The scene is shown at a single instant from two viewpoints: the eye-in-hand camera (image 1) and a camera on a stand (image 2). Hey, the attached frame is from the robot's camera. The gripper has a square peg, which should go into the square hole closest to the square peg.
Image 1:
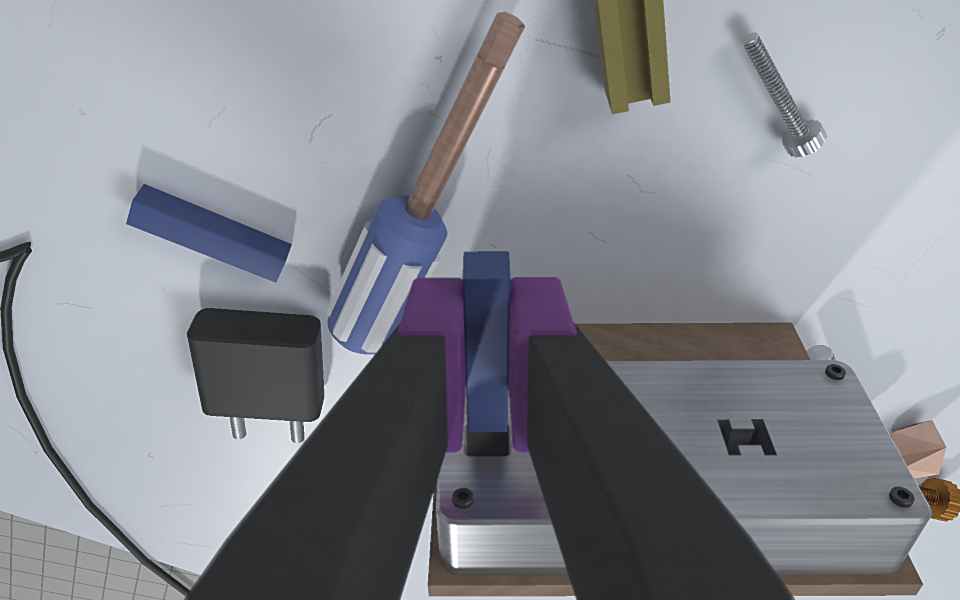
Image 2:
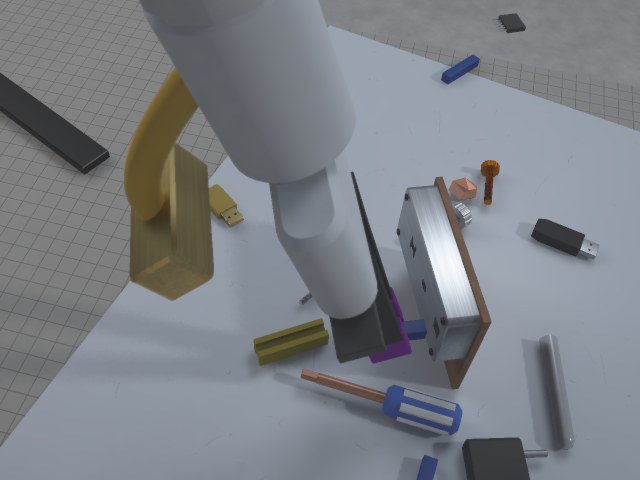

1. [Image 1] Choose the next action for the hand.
It's lined up and straight, so push it straight in.
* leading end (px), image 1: (487, 417)
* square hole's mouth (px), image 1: (487, 437)
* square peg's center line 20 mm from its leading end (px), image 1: (486, 347)
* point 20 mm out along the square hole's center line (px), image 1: (487, 372)
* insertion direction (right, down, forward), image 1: [0.01, 0.78, 0.62]
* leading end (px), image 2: (424, 329)
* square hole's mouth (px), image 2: (435, 327)
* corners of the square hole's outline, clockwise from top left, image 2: (435, 316), (439, 331), (436, 339), (432, 324)
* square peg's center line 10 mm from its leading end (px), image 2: (407, 330)
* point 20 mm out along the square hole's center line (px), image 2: (401, 331)
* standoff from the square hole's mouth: 6.9 mm
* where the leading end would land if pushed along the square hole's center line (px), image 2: (436, 327)
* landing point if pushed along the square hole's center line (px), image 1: (487, 438)
